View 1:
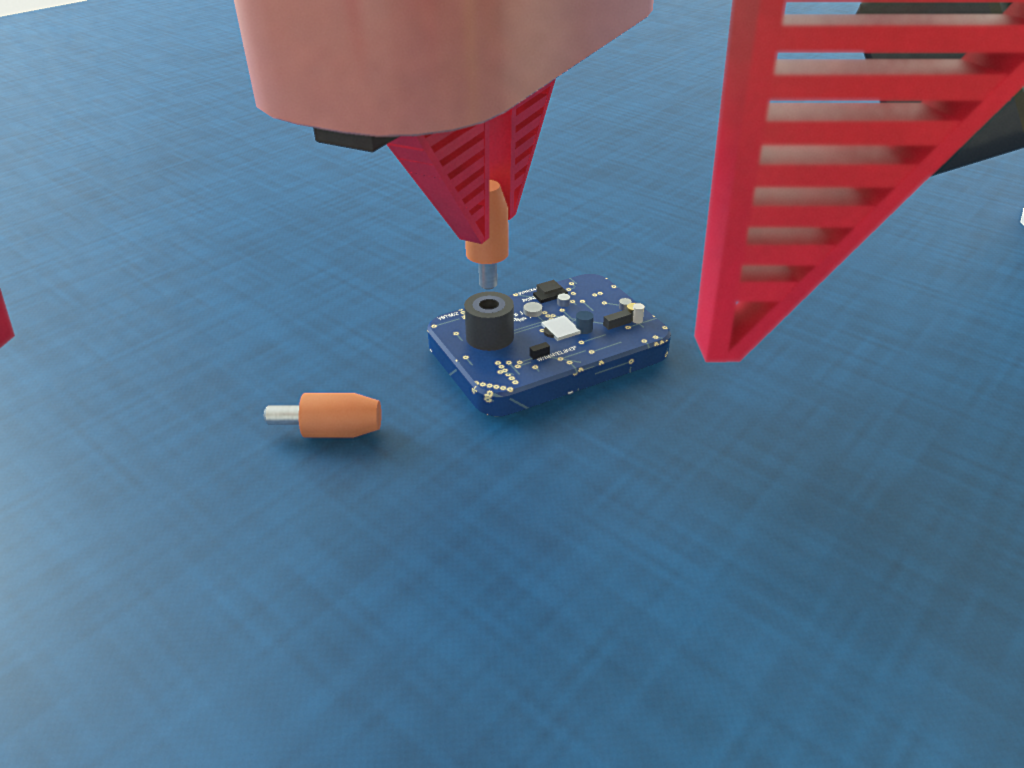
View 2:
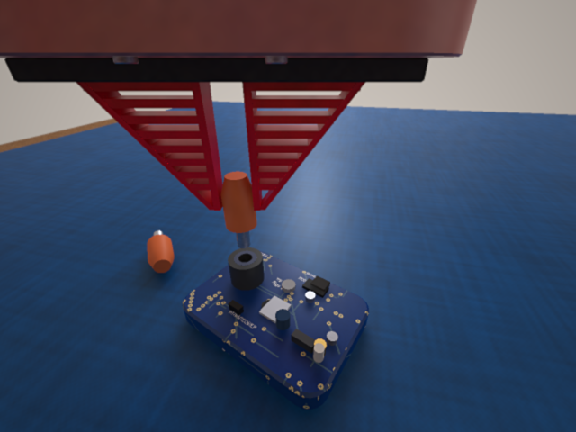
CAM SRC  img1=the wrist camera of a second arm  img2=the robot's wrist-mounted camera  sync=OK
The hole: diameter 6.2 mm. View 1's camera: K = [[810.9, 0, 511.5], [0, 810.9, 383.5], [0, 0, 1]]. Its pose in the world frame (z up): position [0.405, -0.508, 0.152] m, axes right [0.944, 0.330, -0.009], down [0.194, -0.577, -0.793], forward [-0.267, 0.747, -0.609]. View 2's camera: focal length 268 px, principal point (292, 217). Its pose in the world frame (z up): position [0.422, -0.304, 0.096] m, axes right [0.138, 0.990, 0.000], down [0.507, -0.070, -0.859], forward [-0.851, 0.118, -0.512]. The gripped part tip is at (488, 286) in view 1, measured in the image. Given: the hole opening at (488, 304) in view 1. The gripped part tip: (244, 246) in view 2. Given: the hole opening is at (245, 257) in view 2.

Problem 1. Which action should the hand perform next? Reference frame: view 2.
It's lined up and straight, so push it straight in.
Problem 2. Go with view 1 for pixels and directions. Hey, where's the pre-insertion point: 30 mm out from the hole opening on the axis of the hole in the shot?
(486, 213)
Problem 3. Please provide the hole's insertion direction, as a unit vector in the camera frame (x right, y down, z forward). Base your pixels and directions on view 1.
[0.01, 0.79, 0.61]
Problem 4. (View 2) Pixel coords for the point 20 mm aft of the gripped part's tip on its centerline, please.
(239, 204)
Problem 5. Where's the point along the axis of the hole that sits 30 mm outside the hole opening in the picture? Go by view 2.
(238, 196)
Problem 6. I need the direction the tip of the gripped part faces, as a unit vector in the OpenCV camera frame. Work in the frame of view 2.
[0.00, 0.86, 0.51]
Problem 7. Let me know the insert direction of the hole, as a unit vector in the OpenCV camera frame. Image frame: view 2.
[0.00, 0.86, 0.51]
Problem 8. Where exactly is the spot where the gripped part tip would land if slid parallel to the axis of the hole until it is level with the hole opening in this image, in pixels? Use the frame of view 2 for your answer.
(245, 257)
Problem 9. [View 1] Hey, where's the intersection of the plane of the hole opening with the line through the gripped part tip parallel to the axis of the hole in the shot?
(488, 304)
